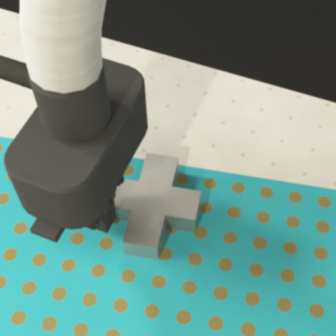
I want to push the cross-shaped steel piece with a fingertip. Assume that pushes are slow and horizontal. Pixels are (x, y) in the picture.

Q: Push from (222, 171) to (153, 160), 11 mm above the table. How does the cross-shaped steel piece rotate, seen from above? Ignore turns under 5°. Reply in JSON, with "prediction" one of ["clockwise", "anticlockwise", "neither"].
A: {"prediction": "anticlockwise"}
